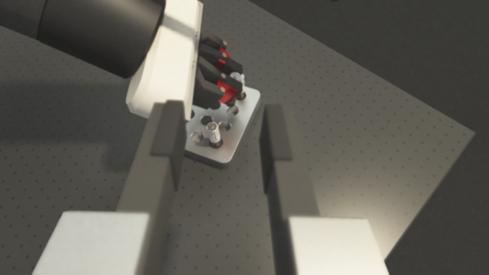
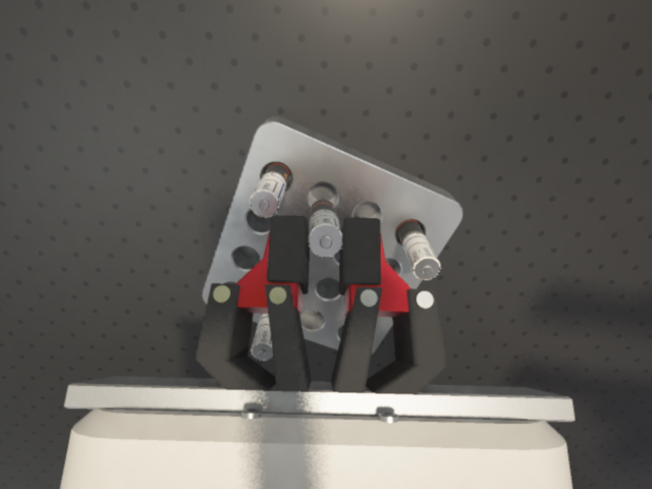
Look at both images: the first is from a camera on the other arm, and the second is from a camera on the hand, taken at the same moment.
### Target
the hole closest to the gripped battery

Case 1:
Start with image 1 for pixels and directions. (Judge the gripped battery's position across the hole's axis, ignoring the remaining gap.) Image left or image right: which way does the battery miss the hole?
Image left
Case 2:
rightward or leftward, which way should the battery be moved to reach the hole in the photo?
rightward
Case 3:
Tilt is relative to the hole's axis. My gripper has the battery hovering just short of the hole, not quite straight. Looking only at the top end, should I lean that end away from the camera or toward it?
Away from the camera.
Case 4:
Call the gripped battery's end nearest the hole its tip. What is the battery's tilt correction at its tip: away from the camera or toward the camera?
The tip needs 3° toward the camera.
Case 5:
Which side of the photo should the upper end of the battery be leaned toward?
The left.
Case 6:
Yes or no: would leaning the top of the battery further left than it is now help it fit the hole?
yes
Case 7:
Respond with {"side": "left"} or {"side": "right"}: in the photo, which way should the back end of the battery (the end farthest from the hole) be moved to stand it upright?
{"side": "left"}
